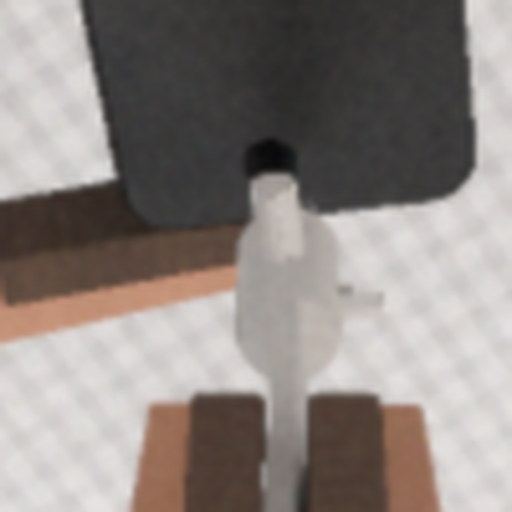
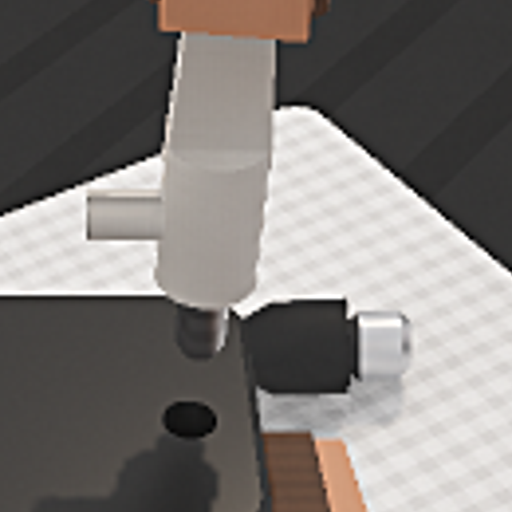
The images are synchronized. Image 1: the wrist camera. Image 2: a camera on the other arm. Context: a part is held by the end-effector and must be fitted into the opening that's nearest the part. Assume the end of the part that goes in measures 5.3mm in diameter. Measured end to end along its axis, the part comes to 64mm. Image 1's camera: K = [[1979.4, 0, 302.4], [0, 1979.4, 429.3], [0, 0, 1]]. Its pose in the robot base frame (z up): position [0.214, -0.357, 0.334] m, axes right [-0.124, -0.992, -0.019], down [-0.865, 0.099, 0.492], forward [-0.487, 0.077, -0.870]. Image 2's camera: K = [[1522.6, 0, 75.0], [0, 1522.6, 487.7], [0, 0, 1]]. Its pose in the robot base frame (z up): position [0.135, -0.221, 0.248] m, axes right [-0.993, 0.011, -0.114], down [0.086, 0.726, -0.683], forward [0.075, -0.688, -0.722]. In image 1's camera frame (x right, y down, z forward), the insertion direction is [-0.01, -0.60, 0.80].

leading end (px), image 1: (290, 203)
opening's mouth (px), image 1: (270, 163)
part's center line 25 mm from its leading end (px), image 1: (288, 336)
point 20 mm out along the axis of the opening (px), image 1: (269, 261)
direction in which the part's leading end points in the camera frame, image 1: [0.00, -0.60, 0.80]
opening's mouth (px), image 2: (189, 419)
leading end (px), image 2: (198, 349)
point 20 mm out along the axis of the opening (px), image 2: (203, 272)
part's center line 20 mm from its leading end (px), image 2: (213, 191)
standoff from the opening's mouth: 8.2 mm
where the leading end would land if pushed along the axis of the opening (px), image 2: (193, 406)
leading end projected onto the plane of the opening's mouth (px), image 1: (289, 165)
